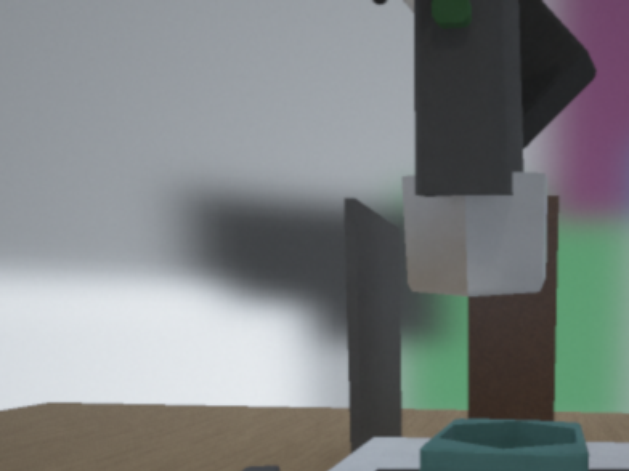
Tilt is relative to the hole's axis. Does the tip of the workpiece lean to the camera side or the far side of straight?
It leans to the far side, by 12°.
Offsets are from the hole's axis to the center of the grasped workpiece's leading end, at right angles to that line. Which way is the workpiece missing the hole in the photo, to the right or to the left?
It's missing it to the left.
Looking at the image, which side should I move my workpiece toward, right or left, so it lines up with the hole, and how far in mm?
Right, 5.2 mm
